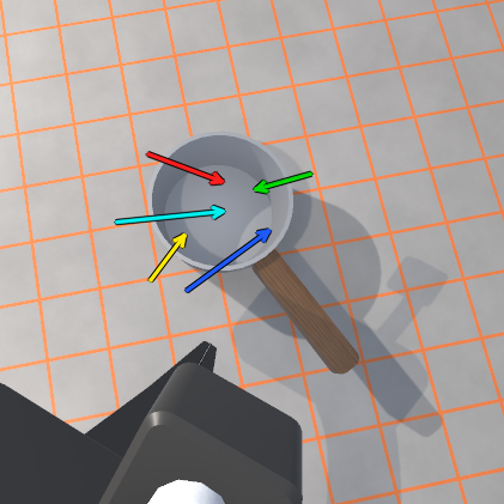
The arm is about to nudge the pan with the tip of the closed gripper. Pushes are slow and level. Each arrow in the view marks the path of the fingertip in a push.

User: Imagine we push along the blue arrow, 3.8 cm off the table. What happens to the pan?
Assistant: It slides, and turns counterclockwise by about 35° (seen from above).

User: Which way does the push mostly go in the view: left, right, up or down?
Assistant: right
